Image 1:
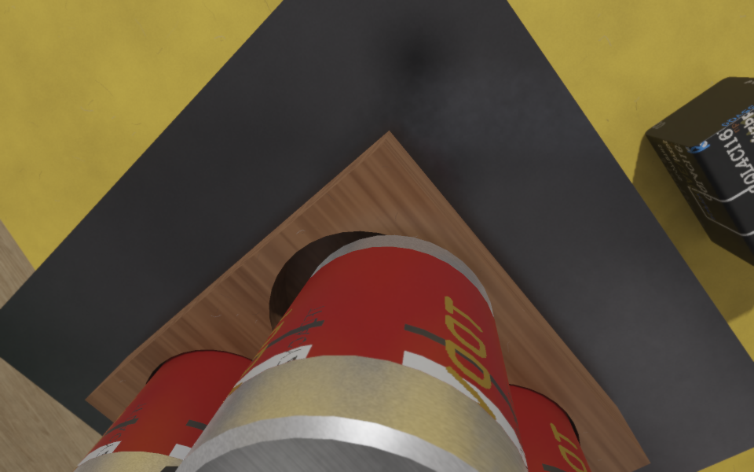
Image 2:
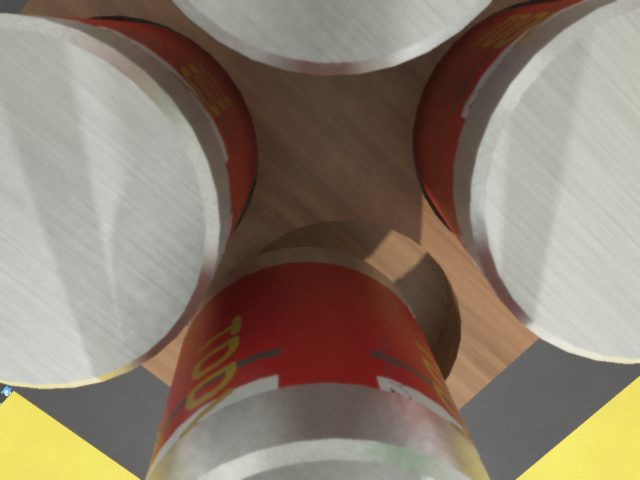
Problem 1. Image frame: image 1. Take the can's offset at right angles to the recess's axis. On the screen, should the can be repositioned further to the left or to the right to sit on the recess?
It should be repositioned further to the left.
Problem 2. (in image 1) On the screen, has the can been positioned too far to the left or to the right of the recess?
It has been positioned too far to the right.
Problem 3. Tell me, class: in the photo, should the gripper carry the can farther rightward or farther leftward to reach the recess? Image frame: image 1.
It should carry it farther leftward.
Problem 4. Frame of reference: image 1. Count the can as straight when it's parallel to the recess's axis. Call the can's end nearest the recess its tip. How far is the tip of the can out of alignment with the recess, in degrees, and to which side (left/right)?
4 degrees, right
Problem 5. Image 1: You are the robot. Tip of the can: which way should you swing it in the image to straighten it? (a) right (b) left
b
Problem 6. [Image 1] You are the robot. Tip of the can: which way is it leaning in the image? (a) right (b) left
a
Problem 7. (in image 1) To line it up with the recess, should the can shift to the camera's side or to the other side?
the other side
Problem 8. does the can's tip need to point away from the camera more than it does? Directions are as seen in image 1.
no
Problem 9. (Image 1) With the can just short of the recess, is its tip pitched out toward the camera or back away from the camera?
Back away from the camera
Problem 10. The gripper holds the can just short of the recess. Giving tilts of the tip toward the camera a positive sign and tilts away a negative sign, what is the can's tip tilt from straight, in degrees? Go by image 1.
-2°
